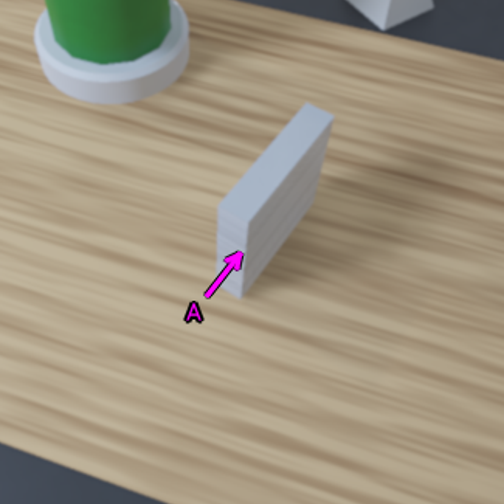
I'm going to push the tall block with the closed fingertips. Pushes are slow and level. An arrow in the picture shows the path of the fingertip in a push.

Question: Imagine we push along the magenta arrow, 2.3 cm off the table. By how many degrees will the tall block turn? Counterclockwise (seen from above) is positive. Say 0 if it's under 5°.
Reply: 0
